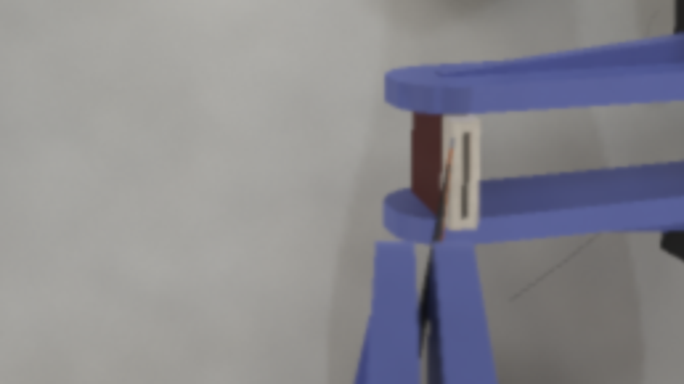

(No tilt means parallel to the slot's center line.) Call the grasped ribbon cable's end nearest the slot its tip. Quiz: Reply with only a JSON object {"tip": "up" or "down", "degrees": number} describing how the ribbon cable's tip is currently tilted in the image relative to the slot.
{"tip": "up", "degrees": 7}
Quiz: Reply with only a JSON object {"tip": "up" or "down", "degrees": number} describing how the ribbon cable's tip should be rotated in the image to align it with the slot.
{"tip": "down", "degrees": 7}
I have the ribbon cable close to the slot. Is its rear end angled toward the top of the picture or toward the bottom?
Bottom
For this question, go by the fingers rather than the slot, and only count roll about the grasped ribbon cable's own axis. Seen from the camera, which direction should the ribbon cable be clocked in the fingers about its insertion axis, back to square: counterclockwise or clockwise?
counterclockwise
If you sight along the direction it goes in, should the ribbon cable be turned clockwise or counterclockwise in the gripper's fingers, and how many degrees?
Counterclockwise, 3 degrees
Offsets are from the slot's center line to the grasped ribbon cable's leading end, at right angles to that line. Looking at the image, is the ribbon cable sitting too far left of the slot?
Yes
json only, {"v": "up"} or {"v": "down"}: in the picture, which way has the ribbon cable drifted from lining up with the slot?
{"v": "up"}
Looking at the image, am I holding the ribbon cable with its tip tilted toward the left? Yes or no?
No
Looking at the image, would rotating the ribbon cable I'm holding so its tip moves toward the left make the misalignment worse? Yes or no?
No
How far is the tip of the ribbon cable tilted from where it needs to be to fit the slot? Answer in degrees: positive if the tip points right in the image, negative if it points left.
+21°
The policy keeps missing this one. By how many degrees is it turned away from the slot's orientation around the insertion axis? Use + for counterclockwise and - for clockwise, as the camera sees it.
-3°
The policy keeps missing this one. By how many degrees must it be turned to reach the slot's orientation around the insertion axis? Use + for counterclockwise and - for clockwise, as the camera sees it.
3°
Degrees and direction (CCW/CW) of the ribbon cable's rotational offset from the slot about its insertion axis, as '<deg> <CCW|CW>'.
3 CW
